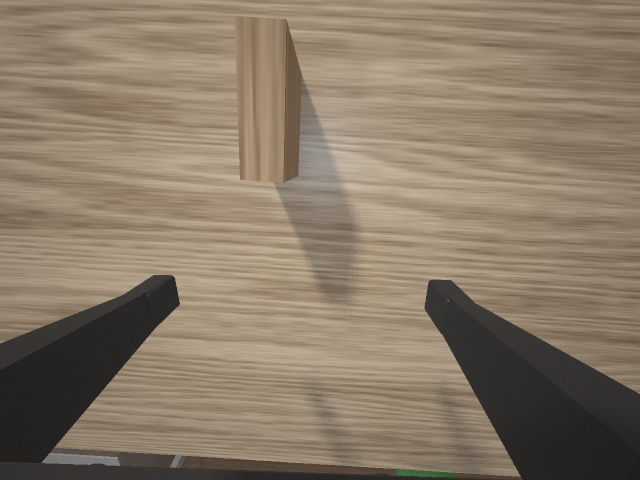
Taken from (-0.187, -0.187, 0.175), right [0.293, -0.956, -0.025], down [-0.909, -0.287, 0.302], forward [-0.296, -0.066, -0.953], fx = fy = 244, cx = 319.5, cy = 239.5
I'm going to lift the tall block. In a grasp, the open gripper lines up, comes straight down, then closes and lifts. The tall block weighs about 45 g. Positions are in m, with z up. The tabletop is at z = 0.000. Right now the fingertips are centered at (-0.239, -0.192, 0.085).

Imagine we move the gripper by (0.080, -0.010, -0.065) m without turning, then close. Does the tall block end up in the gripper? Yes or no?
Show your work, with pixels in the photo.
Open fingertips: (276, 121) and (456, 122)
Their height above the table: 0.020 m
Way in: a finger hits the tall block at (239, 123).
Answer: No

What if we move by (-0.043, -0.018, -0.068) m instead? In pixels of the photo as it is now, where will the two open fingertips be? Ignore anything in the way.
(247, 300) and (387, 303)
